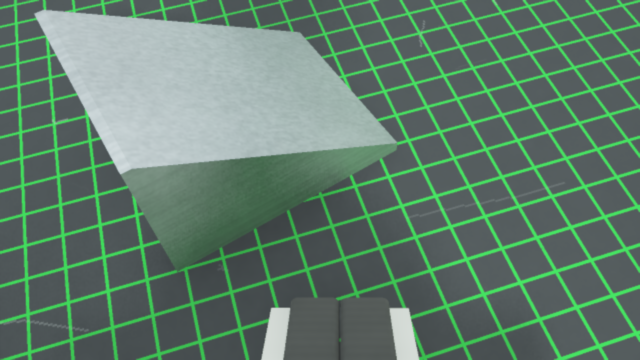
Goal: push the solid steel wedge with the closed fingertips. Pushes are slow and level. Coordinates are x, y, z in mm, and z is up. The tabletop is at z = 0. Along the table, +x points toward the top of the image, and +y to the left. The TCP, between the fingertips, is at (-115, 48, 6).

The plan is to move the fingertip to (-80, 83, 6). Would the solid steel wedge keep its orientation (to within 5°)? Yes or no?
No
